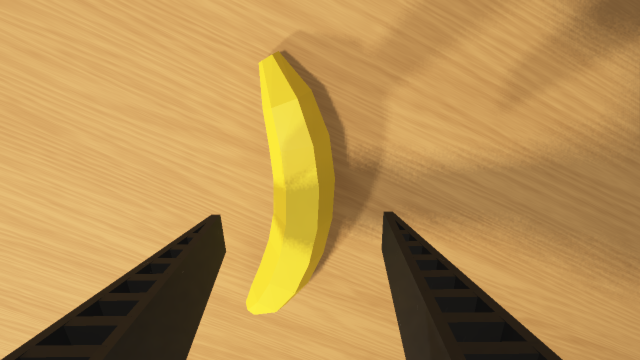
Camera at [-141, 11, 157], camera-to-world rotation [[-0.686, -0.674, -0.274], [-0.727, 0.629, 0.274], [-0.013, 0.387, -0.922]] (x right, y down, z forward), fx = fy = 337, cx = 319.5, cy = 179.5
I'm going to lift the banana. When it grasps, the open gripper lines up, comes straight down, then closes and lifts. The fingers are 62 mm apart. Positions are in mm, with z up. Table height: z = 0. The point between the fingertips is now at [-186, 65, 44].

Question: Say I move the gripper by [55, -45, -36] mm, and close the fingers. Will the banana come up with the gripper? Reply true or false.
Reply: false
